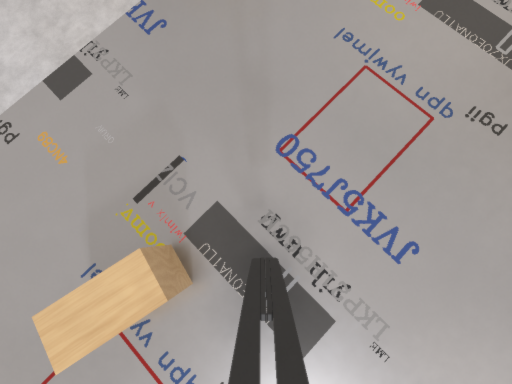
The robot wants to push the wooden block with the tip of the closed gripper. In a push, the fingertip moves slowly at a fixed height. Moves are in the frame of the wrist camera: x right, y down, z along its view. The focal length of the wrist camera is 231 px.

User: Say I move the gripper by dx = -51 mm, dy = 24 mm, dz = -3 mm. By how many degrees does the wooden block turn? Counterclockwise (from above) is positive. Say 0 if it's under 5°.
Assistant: 0
